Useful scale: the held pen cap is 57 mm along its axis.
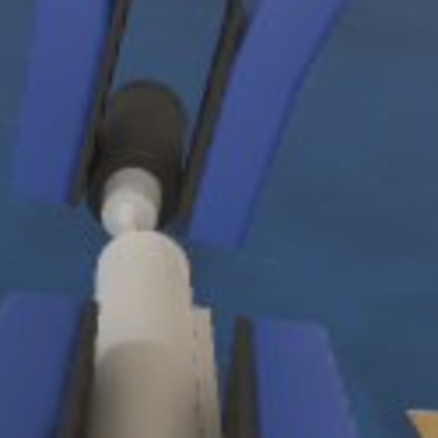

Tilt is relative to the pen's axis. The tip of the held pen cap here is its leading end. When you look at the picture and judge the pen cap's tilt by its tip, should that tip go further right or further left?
The tip should go further right.
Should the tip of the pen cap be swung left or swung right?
It should be swung right.
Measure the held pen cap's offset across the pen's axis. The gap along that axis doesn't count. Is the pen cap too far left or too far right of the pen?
right
